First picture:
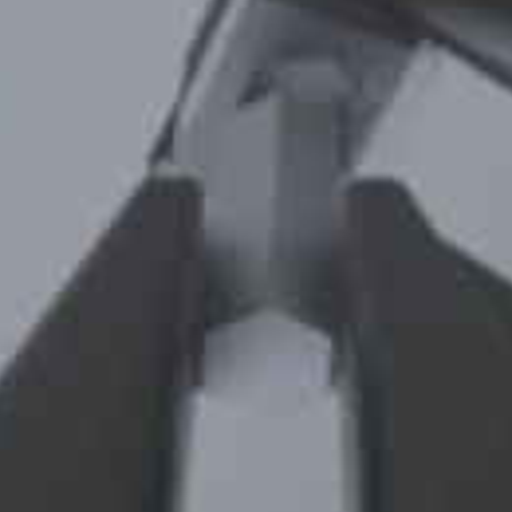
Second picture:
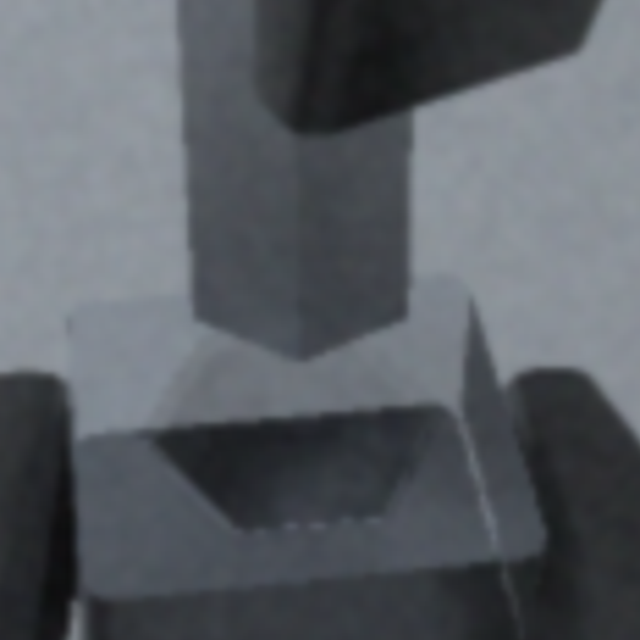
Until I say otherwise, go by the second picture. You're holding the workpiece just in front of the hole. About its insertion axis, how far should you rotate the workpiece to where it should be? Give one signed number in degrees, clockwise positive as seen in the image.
+21°
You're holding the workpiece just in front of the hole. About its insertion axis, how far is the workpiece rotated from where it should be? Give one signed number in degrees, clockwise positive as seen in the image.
-21°
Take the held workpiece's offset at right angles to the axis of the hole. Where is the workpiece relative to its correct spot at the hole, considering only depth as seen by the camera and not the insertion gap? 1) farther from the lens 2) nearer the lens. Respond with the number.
1
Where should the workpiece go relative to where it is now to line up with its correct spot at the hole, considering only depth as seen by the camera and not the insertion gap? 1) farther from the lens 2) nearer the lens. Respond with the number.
2
